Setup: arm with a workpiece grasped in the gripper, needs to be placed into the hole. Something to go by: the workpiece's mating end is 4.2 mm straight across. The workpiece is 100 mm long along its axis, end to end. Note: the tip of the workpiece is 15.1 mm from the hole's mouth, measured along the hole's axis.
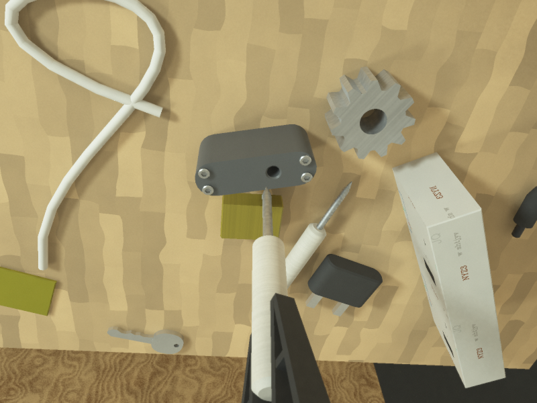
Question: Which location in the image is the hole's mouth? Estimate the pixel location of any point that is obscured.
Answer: [273, 172]
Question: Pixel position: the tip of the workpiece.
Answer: [266, 187]
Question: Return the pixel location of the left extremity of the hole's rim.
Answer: [267, 173]
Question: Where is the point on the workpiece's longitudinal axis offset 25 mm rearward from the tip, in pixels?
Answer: [267, 222]
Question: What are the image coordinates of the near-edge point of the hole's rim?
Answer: [272, 167]
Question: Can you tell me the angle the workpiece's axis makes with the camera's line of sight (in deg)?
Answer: 37.4
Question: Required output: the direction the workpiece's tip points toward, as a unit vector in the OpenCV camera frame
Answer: [-0.02, -0.63, 0.77]
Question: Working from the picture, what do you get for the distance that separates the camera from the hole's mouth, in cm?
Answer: 21.9 cm
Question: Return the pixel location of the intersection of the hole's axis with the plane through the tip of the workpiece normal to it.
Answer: [275, 188]
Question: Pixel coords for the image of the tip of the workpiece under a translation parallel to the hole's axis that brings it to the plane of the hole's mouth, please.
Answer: [264, 170]
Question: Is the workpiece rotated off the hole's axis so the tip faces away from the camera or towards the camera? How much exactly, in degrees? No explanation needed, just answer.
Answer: 4.7° towards
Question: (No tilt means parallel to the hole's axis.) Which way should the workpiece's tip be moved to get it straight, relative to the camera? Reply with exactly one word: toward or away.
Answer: away
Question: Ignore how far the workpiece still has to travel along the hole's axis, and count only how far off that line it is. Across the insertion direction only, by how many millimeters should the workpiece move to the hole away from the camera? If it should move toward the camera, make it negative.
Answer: +2 mm
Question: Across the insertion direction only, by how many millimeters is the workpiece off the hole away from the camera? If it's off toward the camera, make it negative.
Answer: -2 mm
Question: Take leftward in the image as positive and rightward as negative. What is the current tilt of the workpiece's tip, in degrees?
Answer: -2.5°
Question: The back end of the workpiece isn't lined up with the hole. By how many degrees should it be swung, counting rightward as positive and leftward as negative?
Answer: +2.5°
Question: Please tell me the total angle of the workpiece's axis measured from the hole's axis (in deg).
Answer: 5.3
